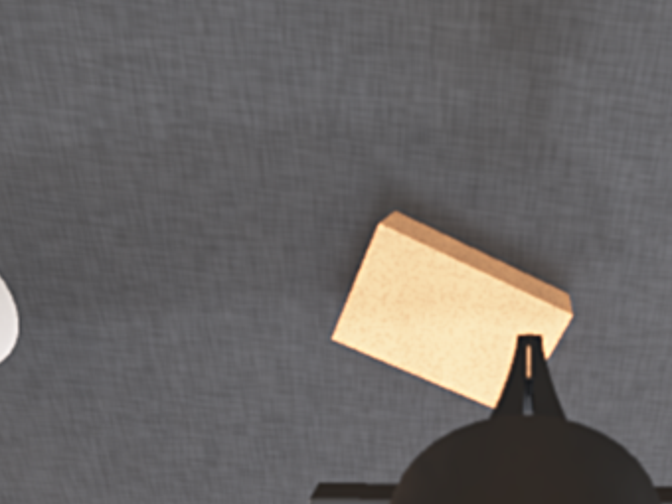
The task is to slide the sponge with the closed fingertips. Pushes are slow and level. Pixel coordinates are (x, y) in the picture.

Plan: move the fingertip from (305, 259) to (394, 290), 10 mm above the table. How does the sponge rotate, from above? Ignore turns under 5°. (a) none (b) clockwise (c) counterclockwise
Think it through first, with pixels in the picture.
In the picture, it goes mostly right.
The center of mass is at (455, 315).
The push's line passes through the center of mass.
Pushing right, through the center of mass, slides it with almost no turn.
Answer: a
